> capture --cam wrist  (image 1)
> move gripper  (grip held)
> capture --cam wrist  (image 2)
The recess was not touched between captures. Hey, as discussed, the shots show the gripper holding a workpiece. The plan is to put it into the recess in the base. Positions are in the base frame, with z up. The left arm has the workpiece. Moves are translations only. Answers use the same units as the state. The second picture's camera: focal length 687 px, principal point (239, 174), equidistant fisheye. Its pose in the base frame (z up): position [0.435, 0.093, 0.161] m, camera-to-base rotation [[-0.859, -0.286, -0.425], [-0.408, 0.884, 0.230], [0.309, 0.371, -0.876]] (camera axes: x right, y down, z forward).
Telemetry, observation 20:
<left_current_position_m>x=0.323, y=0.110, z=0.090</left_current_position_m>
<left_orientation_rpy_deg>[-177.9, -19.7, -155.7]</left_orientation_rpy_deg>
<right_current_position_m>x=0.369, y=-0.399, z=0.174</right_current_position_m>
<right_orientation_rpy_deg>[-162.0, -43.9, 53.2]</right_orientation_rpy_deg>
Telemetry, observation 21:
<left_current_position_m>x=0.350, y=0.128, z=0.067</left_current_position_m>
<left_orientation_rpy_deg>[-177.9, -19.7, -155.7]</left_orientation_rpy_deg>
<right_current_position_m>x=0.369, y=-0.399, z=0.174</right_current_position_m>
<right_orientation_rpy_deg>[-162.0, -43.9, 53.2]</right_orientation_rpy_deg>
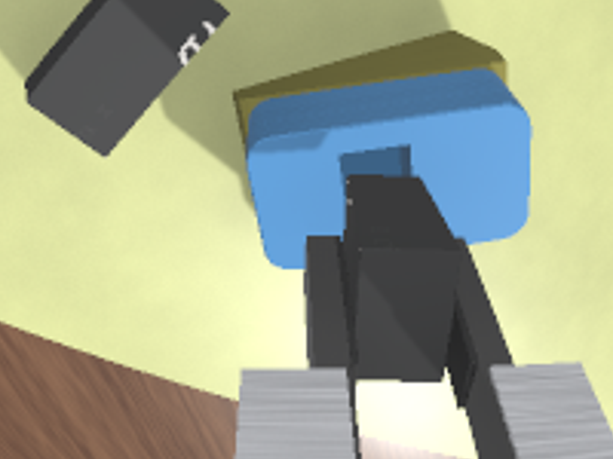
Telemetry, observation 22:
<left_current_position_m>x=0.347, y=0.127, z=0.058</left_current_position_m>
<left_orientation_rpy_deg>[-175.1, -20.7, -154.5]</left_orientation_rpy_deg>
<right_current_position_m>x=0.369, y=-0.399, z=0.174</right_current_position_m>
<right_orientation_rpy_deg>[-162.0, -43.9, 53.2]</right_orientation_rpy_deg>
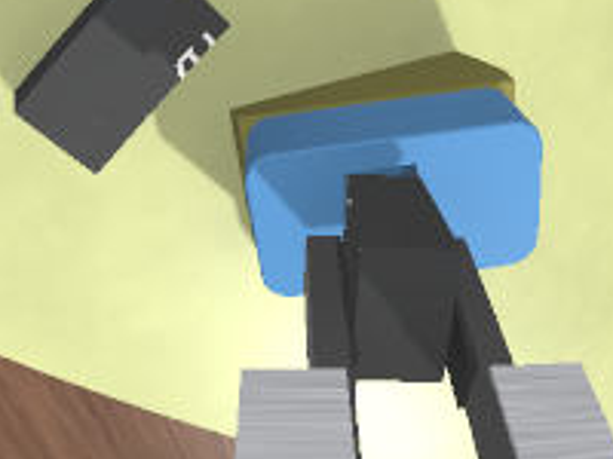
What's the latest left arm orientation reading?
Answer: [-175.1, -20.7, -154.5]

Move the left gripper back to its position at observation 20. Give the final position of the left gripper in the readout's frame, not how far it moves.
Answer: x=0.323, y=0.110, z=0.090
